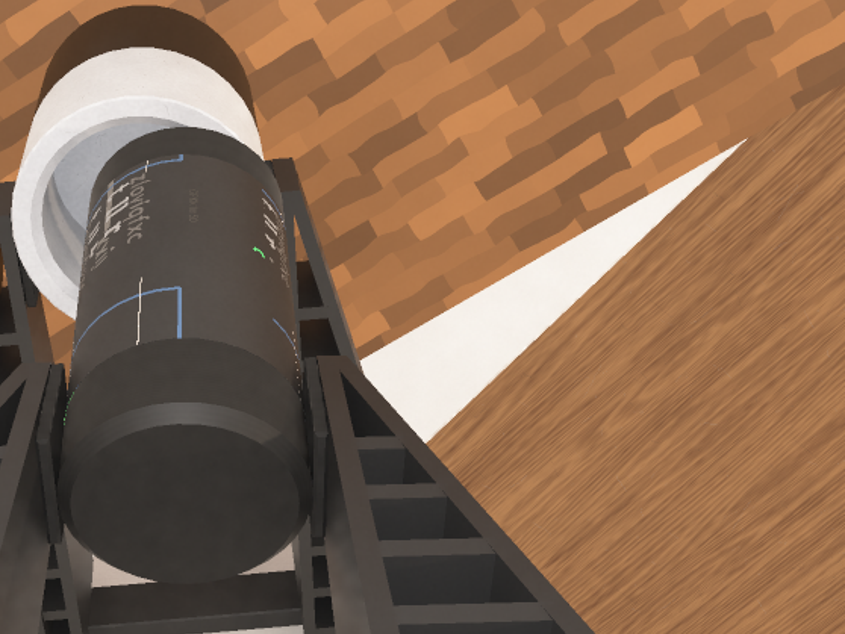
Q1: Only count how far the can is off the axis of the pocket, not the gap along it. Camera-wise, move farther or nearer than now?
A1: Farther
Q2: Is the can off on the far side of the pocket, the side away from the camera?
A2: No
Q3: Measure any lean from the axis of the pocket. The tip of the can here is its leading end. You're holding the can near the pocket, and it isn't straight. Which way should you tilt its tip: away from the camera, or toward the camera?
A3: away
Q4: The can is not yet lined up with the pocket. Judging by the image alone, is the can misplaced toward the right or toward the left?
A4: Toward the right
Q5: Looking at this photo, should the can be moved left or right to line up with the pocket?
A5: It should be moved left.
